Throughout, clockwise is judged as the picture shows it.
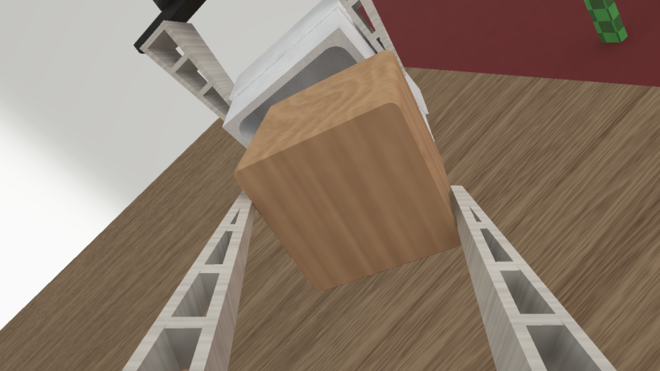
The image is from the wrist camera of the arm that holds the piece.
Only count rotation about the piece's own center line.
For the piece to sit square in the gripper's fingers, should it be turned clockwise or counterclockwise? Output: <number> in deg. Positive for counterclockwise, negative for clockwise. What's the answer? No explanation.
-27.1

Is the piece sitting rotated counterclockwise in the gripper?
yes
